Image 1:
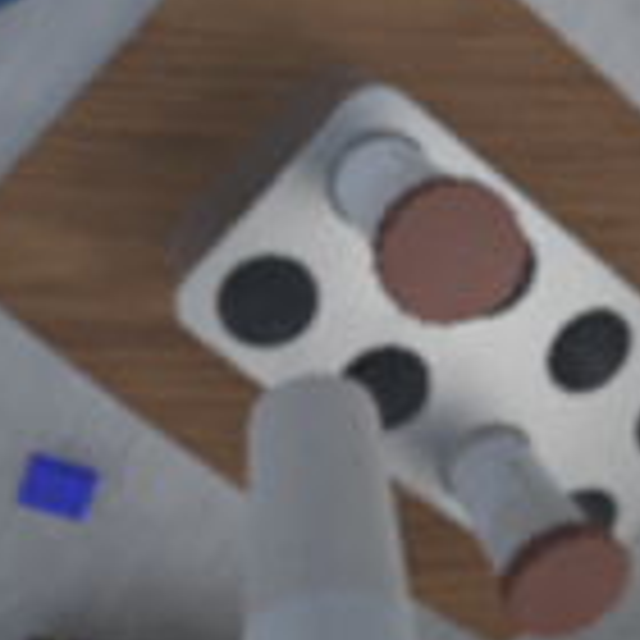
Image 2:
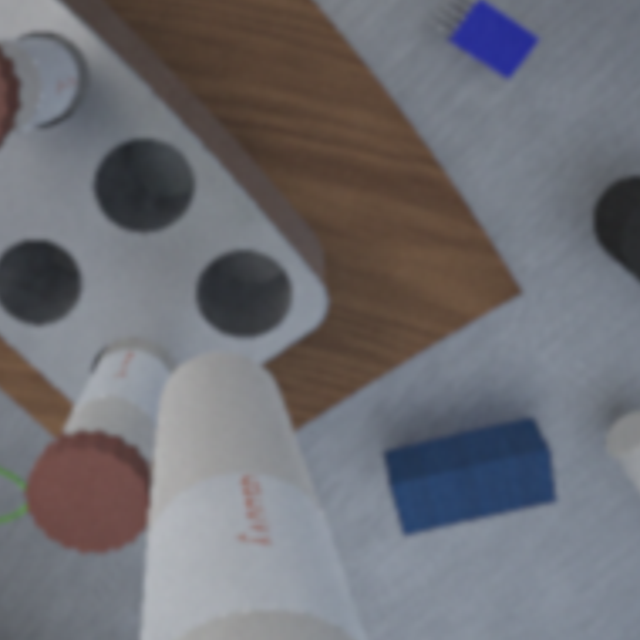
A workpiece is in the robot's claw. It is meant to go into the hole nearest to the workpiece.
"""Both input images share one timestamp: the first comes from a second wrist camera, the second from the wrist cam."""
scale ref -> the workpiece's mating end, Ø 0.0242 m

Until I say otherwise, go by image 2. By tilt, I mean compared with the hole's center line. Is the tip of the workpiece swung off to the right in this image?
No.
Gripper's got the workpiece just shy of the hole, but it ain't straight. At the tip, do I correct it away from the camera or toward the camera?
Toward
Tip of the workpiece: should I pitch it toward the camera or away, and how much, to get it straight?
Toward, 9°
